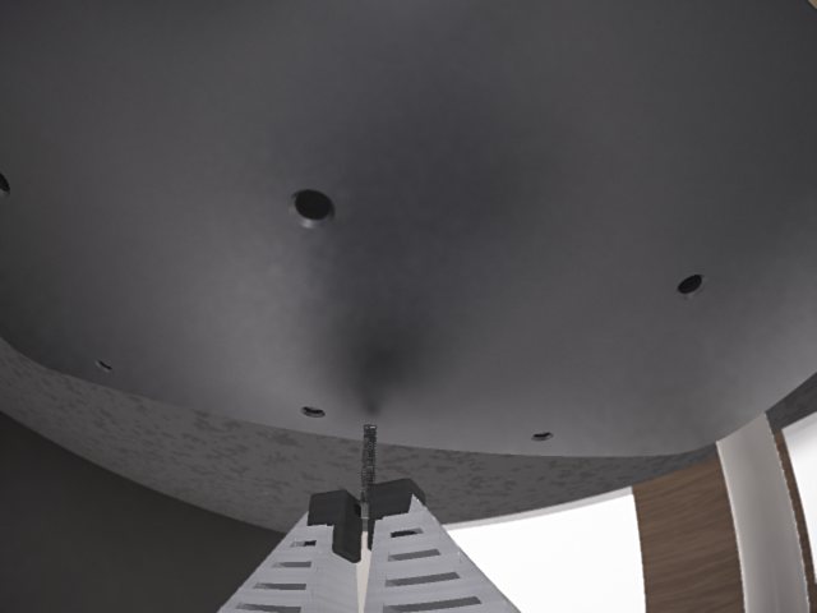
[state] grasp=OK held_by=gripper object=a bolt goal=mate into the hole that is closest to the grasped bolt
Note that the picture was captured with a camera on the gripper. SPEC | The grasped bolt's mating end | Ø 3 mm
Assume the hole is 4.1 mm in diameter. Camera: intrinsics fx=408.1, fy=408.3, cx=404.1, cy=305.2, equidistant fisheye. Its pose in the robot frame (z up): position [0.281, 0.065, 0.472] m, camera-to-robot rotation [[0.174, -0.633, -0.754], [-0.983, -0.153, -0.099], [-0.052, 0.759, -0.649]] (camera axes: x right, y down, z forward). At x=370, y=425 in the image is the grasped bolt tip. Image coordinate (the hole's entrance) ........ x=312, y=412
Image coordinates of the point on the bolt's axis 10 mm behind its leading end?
x=368, y=472
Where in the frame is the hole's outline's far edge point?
x=312, y=416
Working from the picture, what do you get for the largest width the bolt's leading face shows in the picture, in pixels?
15
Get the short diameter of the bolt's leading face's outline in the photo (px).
2
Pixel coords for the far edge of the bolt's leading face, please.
x=369, y=424
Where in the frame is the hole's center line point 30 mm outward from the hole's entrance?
x=289, y=554
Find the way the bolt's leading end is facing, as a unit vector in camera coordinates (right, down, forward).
[0.05, -0.98, 0.17]
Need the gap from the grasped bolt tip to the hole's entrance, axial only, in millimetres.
1.8
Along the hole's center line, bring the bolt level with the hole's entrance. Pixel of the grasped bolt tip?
x=371, y=417
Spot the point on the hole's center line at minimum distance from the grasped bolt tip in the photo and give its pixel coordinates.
x=311, y=419
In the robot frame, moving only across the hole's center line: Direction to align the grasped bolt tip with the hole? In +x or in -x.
-x
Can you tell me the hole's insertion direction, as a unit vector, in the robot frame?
[0.00, 0.00, -1.00]
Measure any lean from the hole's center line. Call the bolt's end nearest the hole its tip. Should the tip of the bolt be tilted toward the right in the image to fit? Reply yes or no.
yes
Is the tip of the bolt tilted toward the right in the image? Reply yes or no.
no
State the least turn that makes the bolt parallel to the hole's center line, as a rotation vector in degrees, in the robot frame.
[-5, 30, 0]
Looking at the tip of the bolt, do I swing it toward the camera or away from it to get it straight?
Away
